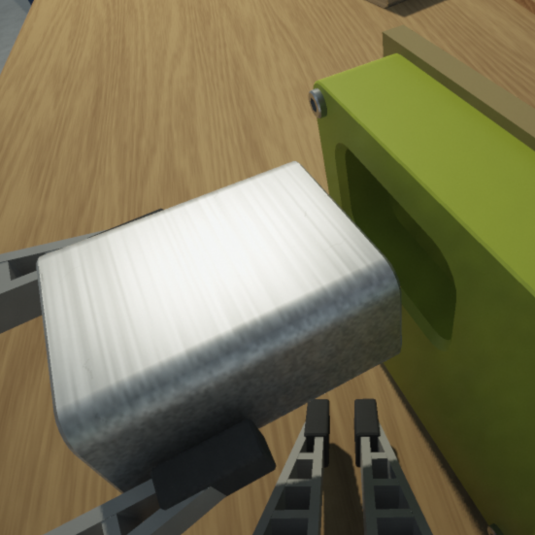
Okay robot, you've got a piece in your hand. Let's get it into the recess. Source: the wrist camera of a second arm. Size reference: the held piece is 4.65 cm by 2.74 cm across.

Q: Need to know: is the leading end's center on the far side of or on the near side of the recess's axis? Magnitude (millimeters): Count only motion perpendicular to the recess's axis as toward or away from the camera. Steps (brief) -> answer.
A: Leading end at (345, 252), recess at (387, 244)
Gap along the axis ≈ 12.4 mm
Pushed straight in, it lands at (393, 230)
Its miss has a component of 10.7 px to the near side
Scale that way ≈ 1.43 px/mm
Offset = 10.7 / 1.43 = 7.5 mm
Answer: Near side, 7.5 mm
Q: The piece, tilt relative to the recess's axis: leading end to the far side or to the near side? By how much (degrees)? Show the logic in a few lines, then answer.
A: Leading end at (345, 252)
50 mm back along its center line: (118, 353)
If it were straight, that would be at (121, 351)
The difference has a component of 3.4 px to the near side
At about 1.33 px/mm, that's 3.4 / 1.33 = 2.6 mm
Its back end leans asin(2.6 / 50) = 3° that way, so its leading end points to the far side
Answer: Far side, 3°
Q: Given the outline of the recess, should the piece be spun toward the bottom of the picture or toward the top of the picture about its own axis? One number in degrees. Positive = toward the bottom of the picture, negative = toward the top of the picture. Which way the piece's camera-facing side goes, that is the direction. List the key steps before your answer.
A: Across its leading end, its midline runs from (302, 200) to (401, 320)
Matched to the recess, that would run from (301, 197) to (401, 323)
So it's rolled about 3° toward the top of the picture
Answer: 3
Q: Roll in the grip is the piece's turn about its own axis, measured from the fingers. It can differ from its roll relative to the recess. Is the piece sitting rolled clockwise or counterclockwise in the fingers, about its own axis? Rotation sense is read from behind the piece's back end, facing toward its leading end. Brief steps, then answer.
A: Across its leading end, its midline runs from (302, 200) to (401, 320)
Square in the fingers, that would run from (300, 188) to (400, 331)
So it's rolled about 10° counterclockwise
Answer: Counterclockwise
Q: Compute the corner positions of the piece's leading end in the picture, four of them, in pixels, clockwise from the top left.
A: (293, 155), (401, 274), (401, 357), (309, 238)
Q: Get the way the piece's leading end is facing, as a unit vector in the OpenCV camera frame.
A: [0.87, -0.40, 0.28]
